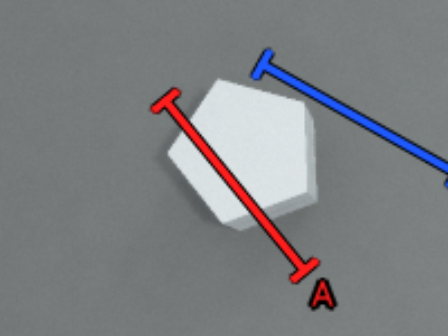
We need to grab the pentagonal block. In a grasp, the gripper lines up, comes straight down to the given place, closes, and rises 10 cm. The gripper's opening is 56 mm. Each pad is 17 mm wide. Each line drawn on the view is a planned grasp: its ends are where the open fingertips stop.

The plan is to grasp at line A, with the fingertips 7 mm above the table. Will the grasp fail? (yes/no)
no
